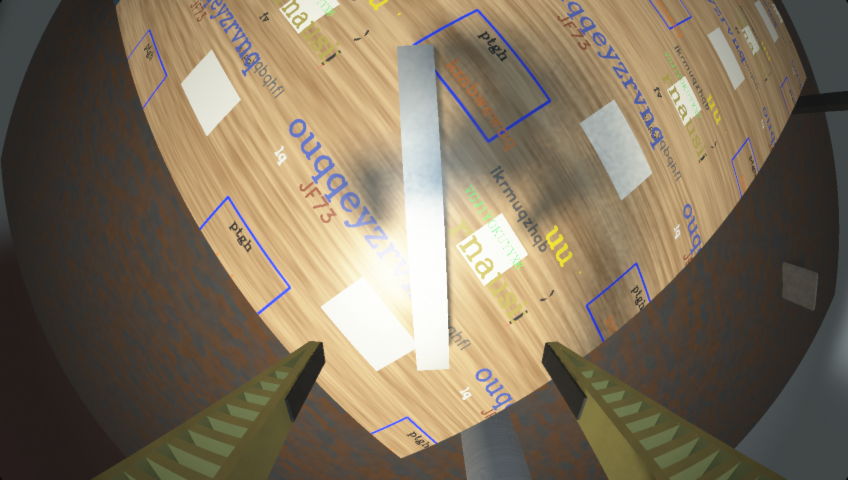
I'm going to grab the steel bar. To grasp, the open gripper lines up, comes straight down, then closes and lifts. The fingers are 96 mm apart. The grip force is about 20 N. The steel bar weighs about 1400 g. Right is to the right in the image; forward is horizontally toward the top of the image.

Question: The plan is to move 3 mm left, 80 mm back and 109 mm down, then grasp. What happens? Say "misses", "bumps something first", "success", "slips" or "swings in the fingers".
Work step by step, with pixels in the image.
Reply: Open fingertips: (370, 366) and (482, 367)
Their height above the table: 12 mm
Way in: clear.
Between the pads: nothing. They close 4 mm to the side of it.
Answer: misses

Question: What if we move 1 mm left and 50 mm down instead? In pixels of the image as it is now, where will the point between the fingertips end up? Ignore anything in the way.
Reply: (430, 310)

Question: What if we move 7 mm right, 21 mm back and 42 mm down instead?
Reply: (444, 349)

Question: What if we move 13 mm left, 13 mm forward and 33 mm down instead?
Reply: (408, 301)

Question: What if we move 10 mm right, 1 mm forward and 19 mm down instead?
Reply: (454, 334)

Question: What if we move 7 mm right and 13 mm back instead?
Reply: (449, 382)

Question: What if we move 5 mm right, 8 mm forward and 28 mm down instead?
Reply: (443, 312)

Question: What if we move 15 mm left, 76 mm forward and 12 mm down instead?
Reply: (397, 171)
